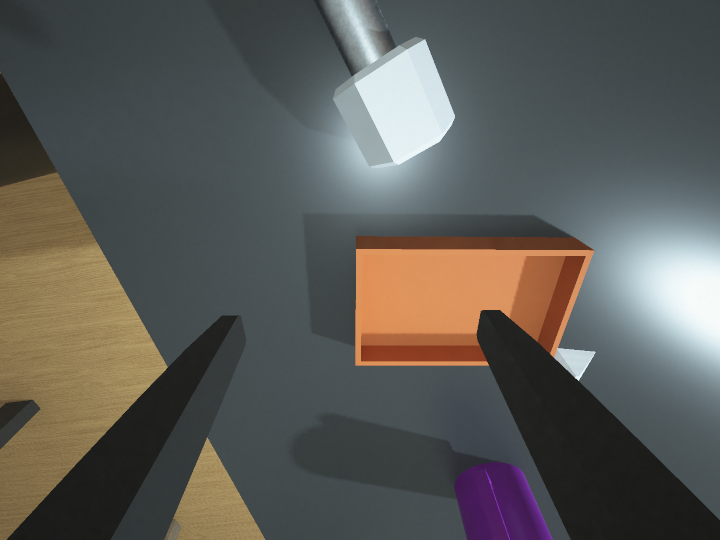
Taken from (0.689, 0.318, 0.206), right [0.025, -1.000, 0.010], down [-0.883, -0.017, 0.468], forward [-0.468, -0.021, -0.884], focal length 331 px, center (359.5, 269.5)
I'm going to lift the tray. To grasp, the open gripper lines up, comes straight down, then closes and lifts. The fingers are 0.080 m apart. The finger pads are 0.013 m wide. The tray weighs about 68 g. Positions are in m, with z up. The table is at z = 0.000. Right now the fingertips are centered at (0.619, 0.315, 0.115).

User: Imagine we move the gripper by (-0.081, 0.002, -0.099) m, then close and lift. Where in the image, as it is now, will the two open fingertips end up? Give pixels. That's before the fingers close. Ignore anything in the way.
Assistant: (297, 331) and (408, 329)

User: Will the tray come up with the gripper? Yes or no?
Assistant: Yes

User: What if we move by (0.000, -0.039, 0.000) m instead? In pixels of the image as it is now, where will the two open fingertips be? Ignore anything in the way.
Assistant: (358, 329) and (591, 324)

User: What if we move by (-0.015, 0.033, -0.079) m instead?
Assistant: (231, 261) and (371, 258)
